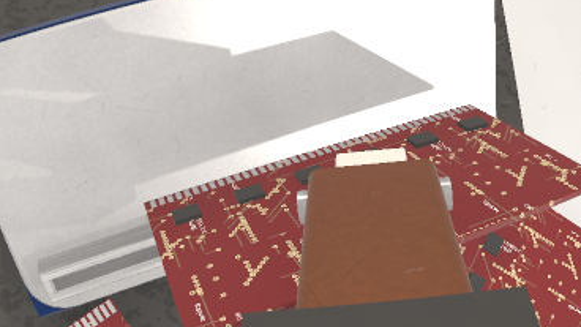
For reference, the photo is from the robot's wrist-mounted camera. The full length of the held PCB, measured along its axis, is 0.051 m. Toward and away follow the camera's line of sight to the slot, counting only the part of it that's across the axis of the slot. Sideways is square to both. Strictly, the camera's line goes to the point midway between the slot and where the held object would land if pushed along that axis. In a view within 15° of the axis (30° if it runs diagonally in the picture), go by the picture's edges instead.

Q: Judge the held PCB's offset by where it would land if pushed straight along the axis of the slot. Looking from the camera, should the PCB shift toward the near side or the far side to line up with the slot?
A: Far side

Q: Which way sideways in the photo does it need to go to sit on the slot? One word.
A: left

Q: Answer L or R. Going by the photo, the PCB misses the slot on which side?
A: R

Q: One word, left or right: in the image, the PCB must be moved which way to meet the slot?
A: left

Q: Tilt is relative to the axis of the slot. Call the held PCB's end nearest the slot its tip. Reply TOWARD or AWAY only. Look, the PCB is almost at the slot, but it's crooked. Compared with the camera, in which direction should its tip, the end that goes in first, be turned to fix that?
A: TOWARD

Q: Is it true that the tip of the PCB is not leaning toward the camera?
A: Yes

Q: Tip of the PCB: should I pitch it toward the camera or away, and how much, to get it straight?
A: Toward, 2°
